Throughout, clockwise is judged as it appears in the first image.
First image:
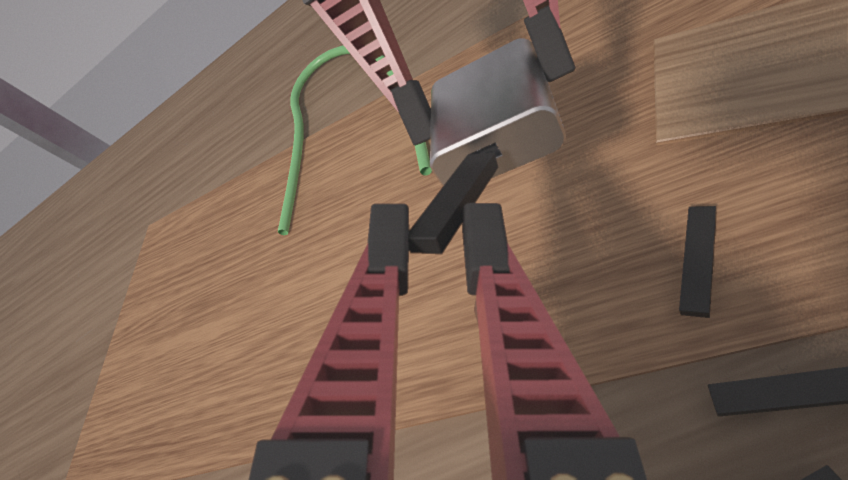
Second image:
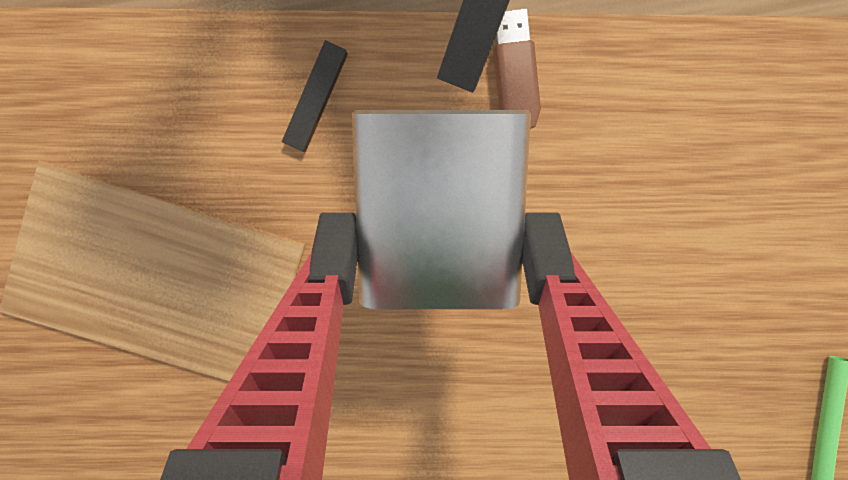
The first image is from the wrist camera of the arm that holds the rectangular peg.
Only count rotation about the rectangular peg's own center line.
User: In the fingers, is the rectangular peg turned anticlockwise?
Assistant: yes

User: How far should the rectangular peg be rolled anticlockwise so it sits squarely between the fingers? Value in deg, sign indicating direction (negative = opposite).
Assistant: -19
